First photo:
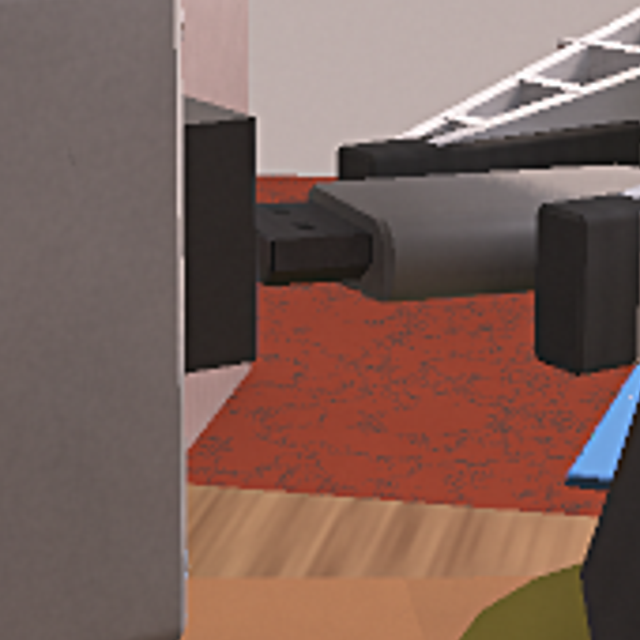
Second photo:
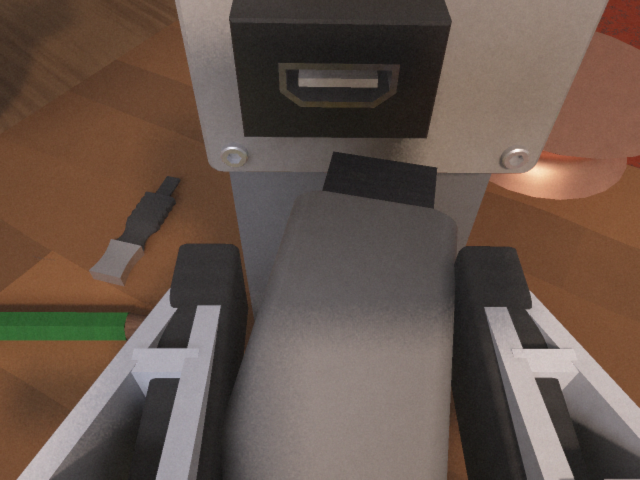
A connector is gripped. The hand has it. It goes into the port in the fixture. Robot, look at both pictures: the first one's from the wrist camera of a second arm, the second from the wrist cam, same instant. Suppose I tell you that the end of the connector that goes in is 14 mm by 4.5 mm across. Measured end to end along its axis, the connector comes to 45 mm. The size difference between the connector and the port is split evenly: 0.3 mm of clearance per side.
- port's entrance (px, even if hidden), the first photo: (169, 204)
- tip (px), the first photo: (244, 248)
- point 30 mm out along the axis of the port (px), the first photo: (474, 163)
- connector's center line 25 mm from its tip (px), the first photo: (512, 229)
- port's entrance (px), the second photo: (338, 86)
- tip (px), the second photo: (383, 170)
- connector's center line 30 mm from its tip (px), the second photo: (346, 371)
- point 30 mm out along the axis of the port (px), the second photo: (346, 253)
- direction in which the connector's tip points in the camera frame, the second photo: [0.19, -0.76, 0.62]
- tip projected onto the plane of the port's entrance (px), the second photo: (377, 123)
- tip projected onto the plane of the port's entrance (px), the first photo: (135, 264)

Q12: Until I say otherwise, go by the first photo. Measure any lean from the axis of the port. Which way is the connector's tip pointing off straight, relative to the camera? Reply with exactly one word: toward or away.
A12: away

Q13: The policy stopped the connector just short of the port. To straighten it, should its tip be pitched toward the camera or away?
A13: Its tip should be pitched toward the camera.

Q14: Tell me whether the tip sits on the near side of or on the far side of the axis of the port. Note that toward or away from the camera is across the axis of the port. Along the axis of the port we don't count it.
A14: far side

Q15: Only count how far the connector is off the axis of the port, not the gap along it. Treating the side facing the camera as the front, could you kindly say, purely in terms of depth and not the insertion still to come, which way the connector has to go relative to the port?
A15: Toward the front

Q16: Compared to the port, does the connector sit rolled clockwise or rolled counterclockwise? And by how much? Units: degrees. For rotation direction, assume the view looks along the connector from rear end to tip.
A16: clockwise, 1 degree

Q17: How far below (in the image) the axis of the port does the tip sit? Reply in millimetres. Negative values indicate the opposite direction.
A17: 4

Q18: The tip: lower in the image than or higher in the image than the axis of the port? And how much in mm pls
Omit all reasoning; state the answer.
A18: lower, 4 mm
